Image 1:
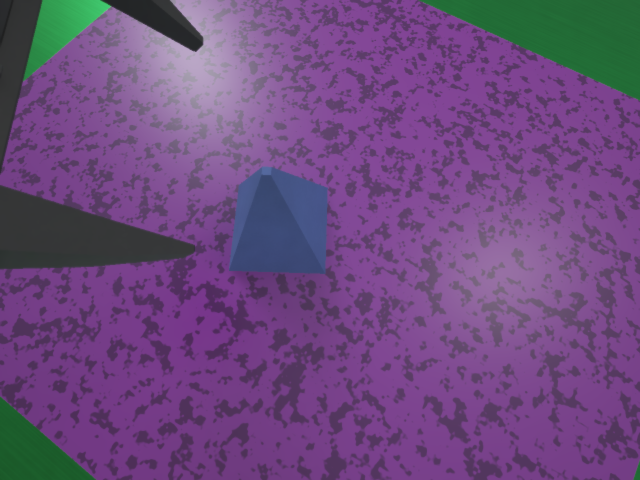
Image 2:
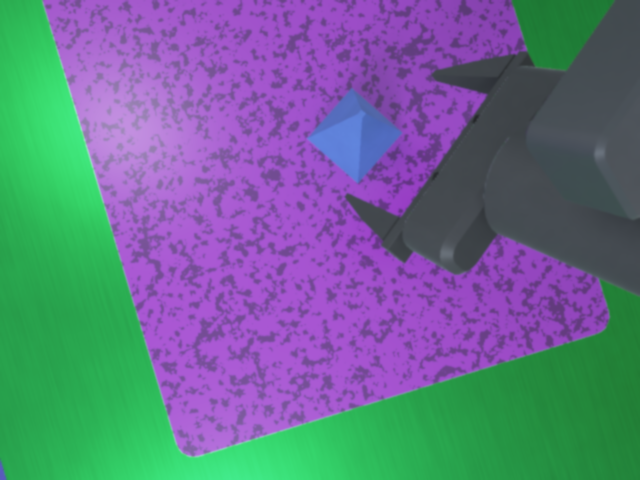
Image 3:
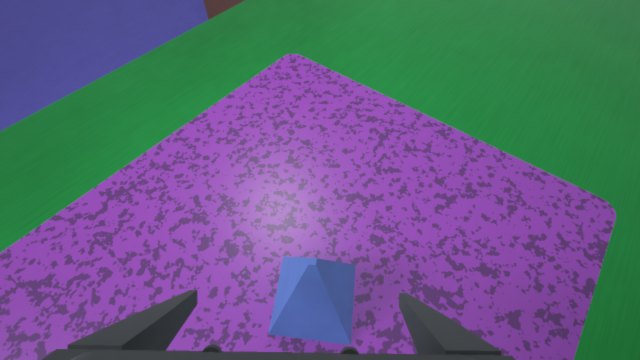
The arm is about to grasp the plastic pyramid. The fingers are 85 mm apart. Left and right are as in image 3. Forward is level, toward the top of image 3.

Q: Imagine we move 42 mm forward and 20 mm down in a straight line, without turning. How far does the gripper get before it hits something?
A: All the way
